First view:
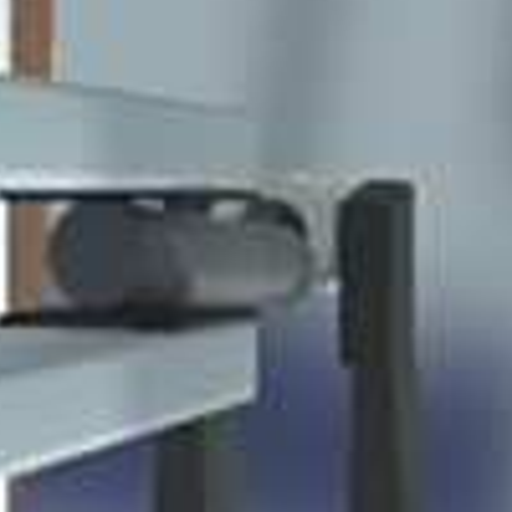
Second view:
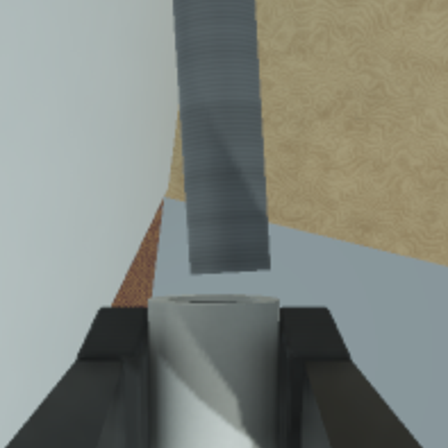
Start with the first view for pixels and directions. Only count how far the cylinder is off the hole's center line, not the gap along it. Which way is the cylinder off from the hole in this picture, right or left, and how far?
Right, 2.1 mm
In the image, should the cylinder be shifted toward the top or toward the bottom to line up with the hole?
Toward the top
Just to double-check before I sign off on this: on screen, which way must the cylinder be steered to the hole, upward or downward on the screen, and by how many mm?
Upward, 3.7 mm
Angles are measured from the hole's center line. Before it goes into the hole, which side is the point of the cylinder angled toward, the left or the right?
It's angled toward the right.
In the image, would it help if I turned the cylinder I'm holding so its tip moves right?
No
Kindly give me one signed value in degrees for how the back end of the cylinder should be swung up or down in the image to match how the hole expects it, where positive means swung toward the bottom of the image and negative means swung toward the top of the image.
+4°
